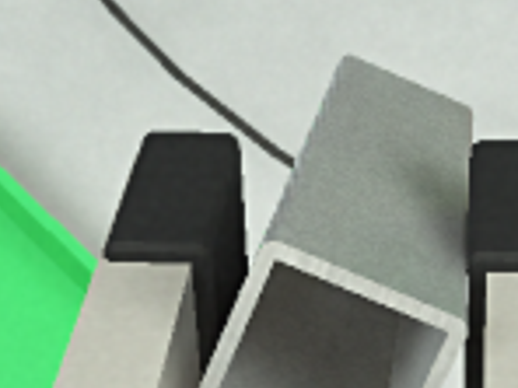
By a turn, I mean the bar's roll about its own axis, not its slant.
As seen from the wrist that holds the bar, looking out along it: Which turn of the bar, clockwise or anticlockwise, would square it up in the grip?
Anticlockwise

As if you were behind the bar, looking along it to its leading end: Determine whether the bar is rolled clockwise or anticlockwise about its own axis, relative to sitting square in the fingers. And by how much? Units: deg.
Clockwise, 23°

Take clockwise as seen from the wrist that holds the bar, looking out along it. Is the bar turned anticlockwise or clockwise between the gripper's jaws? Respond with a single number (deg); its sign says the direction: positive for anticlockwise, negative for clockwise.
-23
